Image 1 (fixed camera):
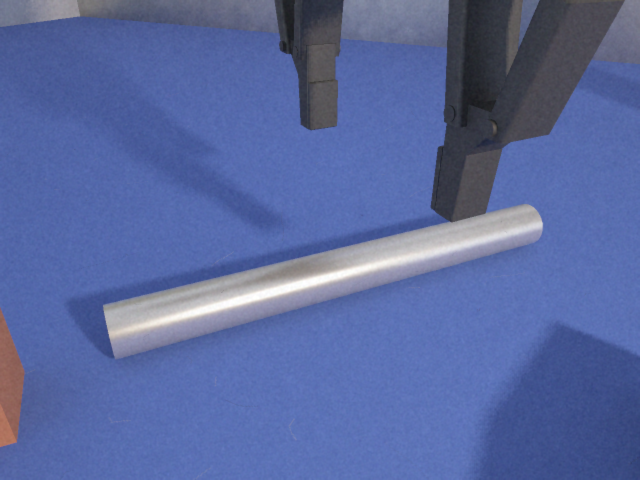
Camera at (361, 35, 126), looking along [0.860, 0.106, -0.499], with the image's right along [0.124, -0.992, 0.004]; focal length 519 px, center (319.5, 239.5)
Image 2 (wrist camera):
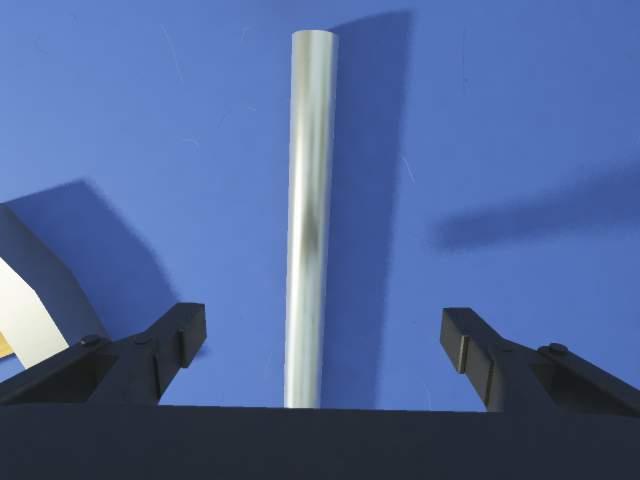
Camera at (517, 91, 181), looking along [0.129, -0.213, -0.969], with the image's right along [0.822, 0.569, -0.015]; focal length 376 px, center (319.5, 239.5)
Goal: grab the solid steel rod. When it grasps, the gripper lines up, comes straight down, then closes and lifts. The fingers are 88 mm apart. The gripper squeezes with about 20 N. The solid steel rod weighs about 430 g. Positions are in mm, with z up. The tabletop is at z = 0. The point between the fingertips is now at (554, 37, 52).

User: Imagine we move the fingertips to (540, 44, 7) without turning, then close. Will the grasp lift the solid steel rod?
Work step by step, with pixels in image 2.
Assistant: Open fingertips: (217, 253) and (400, 256)
Their height above the table: 7 mm
Way in: clear.
The fingers overlap it by 12 mm from their tips.
Width at the pads: 18 mm
Once gripped, the pads press on it head-on.
Weight: about 430 g
Center of mass: (307, 255), 0 mm horizontally from the middle of where it's gripped
The pads can hold that.
Answer: Yes
